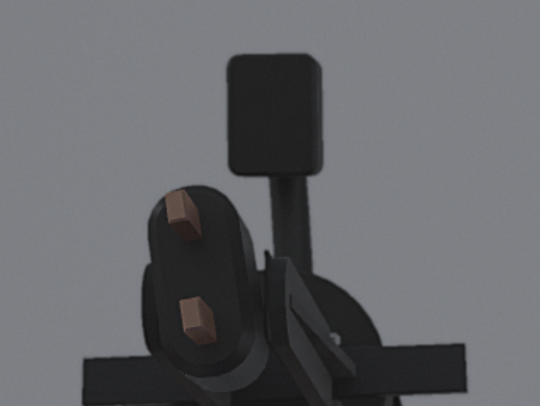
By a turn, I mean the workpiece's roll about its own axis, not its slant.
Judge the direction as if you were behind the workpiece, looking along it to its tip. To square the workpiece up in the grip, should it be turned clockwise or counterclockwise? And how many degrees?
Counterclockwise, 8°
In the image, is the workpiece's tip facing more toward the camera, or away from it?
Toward
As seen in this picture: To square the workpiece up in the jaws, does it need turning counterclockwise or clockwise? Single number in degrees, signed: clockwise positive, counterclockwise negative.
+8
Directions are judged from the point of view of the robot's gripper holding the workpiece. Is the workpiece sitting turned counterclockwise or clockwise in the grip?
Clockwise
